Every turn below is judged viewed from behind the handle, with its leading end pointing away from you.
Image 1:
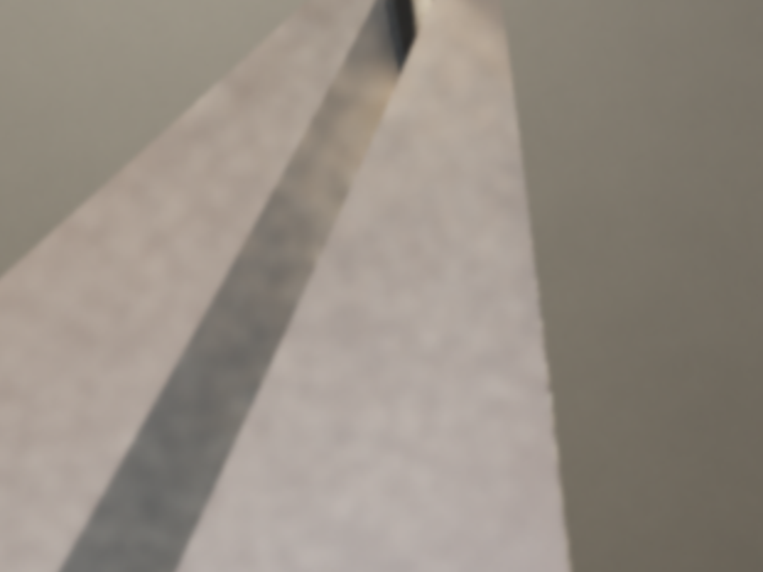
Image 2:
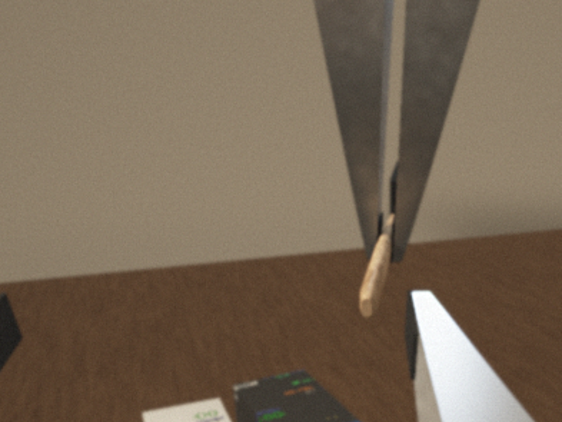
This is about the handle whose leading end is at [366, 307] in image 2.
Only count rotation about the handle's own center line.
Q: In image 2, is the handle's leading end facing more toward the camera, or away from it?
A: toward
